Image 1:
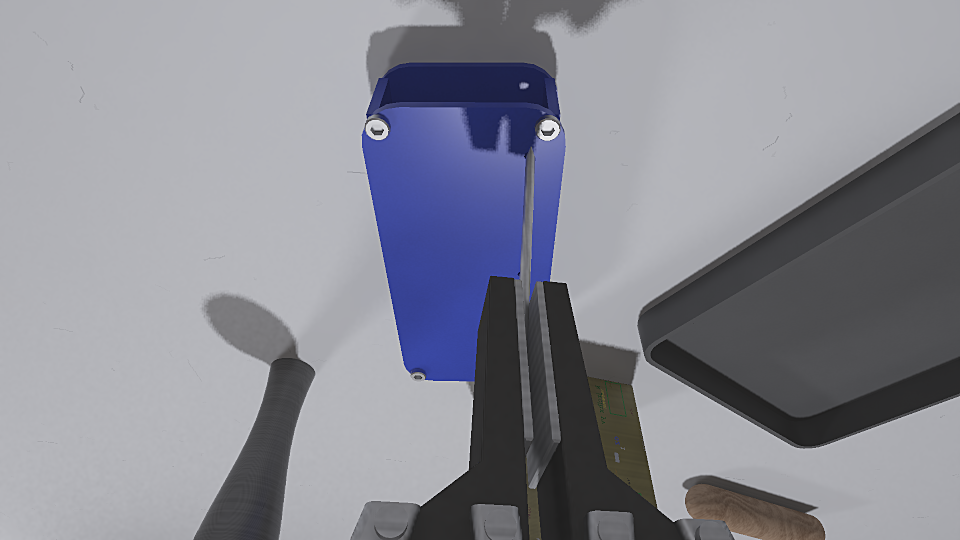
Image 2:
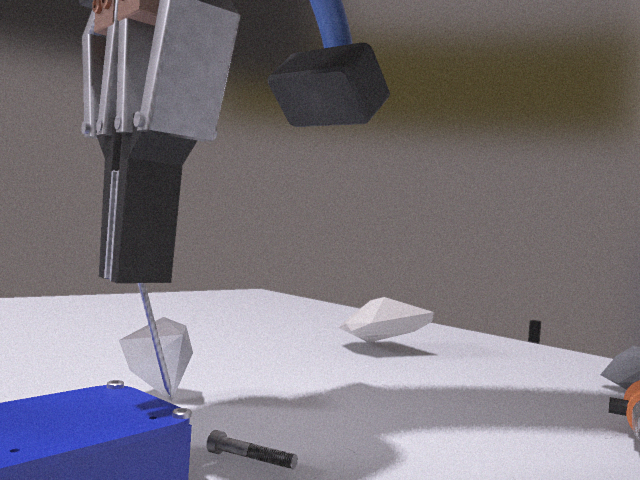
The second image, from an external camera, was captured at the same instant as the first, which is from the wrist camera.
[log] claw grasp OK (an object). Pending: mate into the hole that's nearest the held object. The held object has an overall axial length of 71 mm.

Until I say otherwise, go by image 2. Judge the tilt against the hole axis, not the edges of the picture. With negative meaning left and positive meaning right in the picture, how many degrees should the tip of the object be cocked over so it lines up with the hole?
-16°
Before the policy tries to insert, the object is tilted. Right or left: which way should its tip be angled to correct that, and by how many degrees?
Left, 16 degrees
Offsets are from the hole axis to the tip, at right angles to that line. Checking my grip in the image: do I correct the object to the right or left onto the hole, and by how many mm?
Left, 5.6 mm
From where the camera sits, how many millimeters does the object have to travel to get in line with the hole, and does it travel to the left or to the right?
5.6 mm, to the left
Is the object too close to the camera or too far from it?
Too far
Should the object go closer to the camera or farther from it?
Closer
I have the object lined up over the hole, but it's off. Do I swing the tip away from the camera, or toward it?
Toward the camera.
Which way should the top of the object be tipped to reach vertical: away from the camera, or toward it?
away
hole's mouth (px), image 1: (529, 156)
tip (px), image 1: (531, 146)
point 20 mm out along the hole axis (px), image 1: (532, 200)
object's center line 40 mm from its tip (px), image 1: (524, 284)
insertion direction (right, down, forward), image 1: [0.03, -0.71, 0.71]
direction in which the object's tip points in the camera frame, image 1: [0.08, -0.89, 0.46]
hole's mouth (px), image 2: (152, 418)
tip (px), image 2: (170, 396)
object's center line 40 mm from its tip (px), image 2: (143, 292)
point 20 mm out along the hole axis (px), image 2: (156, 362)
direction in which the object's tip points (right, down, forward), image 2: [0.18, 0.96, 0.22]
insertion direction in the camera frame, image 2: [-0.07, 1.00, 0.03]
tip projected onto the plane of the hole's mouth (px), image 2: (169, 413)
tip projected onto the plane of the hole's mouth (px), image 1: (530, 133)
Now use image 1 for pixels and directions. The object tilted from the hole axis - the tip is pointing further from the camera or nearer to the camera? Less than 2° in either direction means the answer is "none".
nearer
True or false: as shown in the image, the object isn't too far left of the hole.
True
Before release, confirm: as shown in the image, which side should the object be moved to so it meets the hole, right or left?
Left
